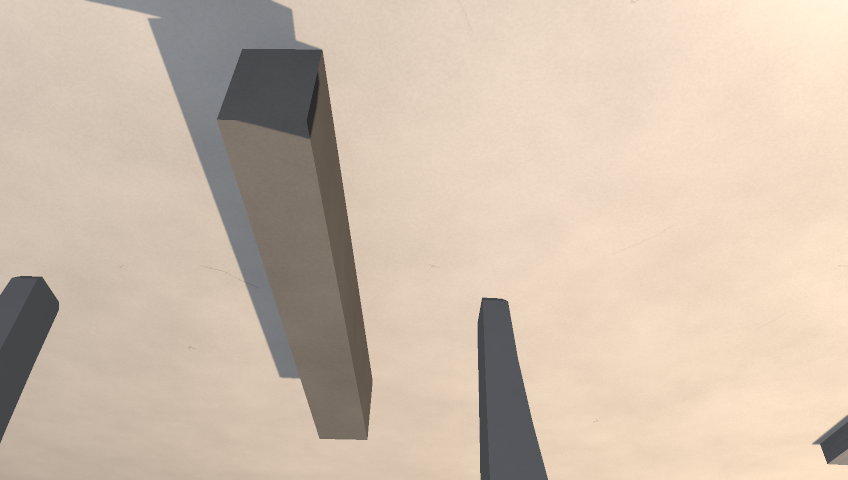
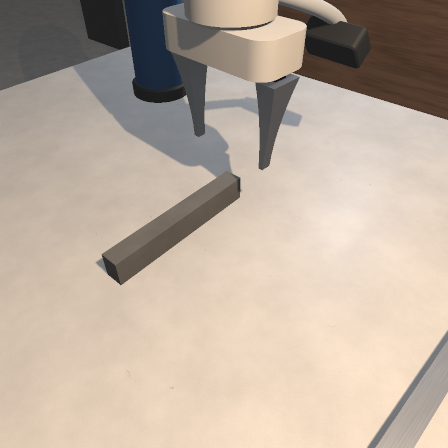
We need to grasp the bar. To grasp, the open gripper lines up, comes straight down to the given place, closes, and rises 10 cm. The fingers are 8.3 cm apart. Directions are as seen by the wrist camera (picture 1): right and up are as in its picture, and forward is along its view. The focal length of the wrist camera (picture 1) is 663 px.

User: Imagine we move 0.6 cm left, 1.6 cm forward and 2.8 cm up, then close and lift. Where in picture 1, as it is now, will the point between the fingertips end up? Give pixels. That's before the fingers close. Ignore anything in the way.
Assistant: (258, 165)

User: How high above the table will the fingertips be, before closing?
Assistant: 3.3 cm

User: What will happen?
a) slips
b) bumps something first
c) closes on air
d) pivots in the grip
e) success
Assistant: c

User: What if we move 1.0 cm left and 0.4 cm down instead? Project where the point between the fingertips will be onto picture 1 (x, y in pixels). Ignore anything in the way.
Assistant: (216, 320)

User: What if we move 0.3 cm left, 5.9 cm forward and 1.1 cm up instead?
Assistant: (304, 243)
